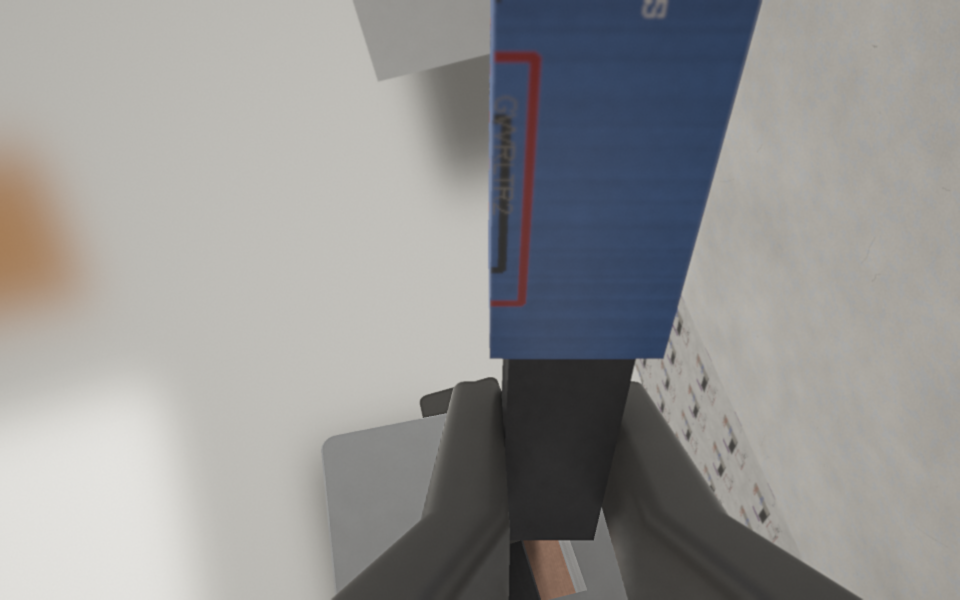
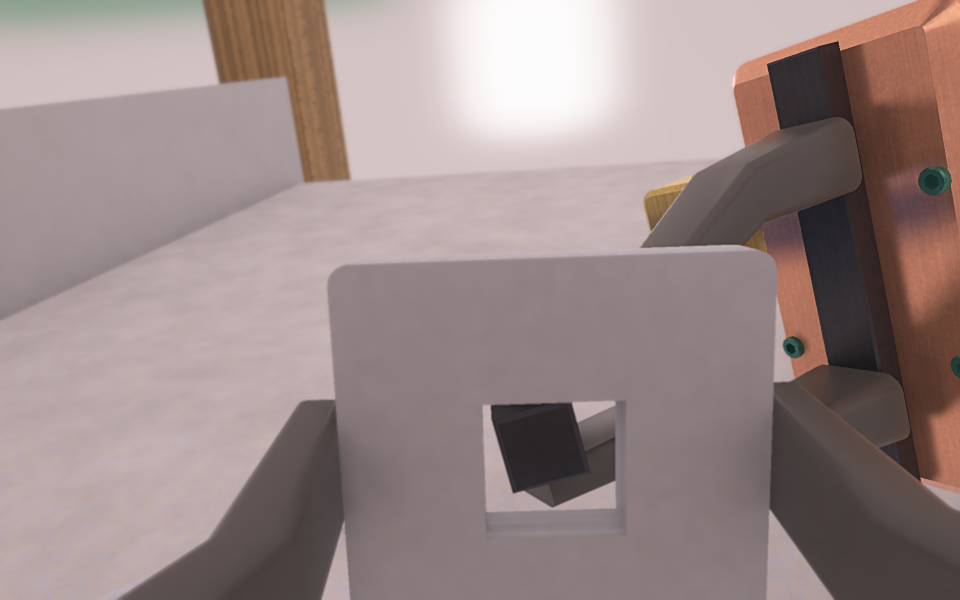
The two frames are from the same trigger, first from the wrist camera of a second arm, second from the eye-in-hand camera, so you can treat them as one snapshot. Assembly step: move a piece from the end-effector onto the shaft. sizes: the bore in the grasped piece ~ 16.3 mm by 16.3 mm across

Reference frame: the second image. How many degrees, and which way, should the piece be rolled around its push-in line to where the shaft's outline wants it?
14° counterclockwise.
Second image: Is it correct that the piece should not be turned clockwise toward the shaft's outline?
Yes
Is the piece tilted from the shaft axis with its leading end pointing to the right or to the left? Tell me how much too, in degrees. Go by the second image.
1 degree right
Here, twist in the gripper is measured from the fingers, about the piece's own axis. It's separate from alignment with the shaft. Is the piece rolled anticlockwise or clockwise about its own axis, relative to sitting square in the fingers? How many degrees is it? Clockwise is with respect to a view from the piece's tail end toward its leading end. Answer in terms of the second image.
0 degrees
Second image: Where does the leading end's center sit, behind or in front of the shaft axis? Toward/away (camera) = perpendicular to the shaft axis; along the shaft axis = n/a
In front
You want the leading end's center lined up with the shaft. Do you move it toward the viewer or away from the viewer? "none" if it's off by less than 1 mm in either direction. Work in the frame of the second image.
Away
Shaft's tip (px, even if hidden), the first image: [543, 501]
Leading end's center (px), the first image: [511, 547]
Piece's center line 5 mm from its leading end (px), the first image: [510, 563]
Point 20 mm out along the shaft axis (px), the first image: [535, 570]
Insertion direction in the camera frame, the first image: [0.00, -0.72, -0.70]
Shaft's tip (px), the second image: [541, 448]
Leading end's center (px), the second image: [549, 448]
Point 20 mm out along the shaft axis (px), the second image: [557, 515]
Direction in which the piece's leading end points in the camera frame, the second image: [0.01, -0.17, 0.99]
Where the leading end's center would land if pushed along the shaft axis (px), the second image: [542, 420]
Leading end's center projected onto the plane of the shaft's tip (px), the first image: [514, 509]
